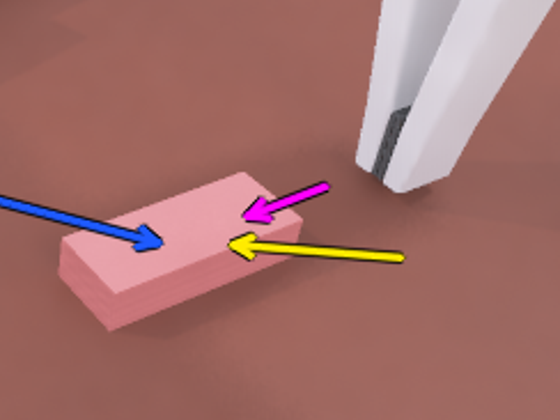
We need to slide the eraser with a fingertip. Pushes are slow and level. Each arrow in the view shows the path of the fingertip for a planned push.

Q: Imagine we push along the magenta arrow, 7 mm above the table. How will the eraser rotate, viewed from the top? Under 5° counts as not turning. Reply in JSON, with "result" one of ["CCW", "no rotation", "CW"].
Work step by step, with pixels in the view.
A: The push goes from (325, 186) to (248, 216).
In the view, it goes mostly left.
The center of mass is at (179, 247). Projected to the push's height, it's at (180, 242).
The push's line passes through the center of mass.
Pushing left, through the center of mass, slides it with almost no turn.
Answer: {"result": "no rotation"}
